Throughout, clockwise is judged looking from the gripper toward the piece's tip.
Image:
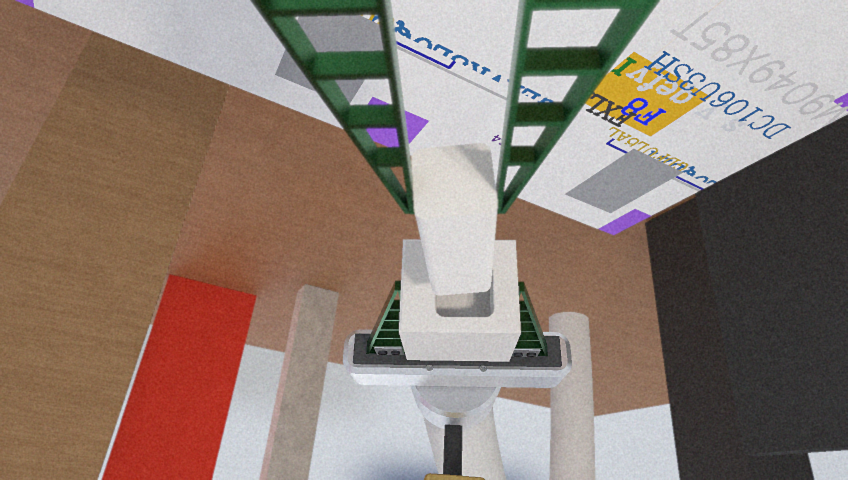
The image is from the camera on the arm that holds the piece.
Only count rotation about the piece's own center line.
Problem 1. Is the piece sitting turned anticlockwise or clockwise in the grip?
anticlockwise
